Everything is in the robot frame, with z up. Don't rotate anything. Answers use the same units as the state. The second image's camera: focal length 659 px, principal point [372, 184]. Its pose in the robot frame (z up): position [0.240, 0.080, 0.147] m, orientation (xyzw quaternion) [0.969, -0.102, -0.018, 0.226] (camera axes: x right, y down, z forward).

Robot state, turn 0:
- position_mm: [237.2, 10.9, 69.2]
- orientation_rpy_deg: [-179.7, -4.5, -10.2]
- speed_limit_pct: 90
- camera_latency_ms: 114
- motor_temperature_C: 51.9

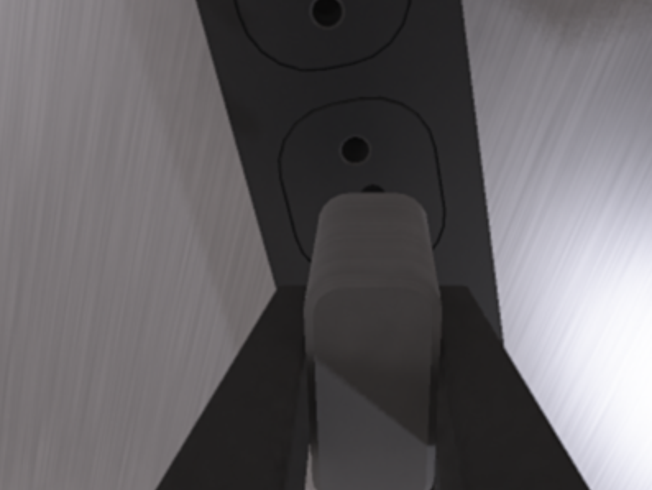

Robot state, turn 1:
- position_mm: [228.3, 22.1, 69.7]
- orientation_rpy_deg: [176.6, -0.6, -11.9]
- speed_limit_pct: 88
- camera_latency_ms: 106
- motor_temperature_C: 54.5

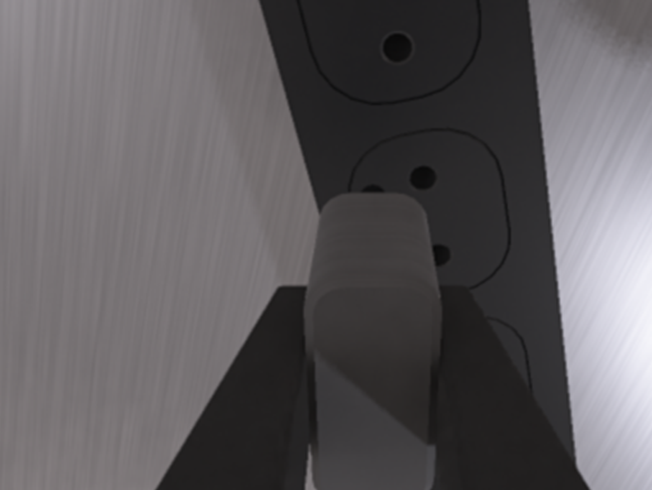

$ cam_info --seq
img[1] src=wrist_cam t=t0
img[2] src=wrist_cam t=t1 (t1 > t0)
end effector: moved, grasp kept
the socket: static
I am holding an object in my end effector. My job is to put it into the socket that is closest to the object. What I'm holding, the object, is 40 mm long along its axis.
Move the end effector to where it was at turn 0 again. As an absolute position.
[237.2, 10.9, 69.2]
